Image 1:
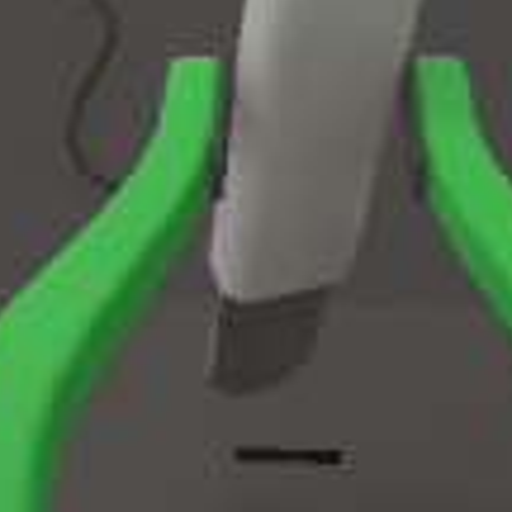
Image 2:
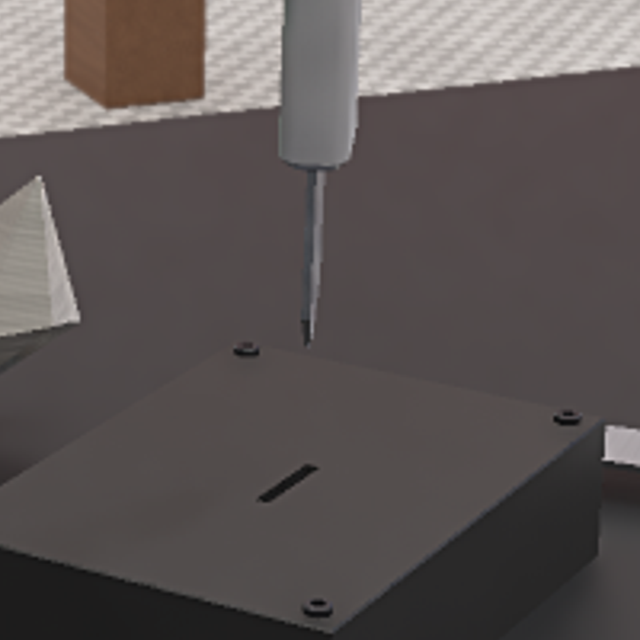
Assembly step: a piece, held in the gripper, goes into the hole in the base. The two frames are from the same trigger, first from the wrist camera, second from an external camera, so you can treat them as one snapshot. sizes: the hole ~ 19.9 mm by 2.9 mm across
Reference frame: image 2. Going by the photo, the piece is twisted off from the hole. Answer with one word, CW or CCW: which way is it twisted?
CCW
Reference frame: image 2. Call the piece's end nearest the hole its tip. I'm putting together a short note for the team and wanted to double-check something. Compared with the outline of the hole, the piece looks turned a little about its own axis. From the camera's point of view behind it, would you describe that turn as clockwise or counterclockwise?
Counterclockwise
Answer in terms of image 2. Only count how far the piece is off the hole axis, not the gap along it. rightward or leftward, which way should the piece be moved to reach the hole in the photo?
leftward
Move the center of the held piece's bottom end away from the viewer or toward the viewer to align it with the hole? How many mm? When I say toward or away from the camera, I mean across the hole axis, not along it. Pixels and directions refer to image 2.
6.2 mm toward
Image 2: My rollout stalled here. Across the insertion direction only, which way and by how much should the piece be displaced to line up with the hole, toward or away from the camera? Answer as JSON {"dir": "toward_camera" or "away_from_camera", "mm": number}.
{"dir": "toward_camera", "mm": 6.2}
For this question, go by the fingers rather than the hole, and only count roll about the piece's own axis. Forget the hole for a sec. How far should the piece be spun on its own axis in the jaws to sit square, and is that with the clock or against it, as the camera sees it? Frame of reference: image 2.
22.6 degrees with the clock
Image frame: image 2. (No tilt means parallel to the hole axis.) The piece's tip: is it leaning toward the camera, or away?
away
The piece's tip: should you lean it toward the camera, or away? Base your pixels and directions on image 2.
toward
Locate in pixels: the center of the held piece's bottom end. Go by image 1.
(254, 390)
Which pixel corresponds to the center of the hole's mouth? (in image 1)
(287, 456)
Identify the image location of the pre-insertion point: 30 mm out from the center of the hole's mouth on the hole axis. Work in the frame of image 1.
(295, 380)
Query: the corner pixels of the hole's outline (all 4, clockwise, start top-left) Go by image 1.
(235, 447), (340, 450), (340, 464), (234, 460)
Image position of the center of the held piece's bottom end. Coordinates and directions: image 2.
(309, 337)
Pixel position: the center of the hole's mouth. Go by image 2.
(287, 483)
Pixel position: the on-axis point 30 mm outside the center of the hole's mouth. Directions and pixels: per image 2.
(292, 329)
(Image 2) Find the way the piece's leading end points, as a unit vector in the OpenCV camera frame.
[0.03, 0.91, 0.42]
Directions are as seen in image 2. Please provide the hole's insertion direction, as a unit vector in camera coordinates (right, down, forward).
[0.03, 0.94, 0.34]
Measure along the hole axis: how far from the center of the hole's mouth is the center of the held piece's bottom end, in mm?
26.2 mm
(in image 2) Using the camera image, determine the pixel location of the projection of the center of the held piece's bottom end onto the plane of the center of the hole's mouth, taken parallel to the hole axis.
(305, 471)
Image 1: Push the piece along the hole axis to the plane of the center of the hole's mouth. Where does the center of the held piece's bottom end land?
(251, 455)
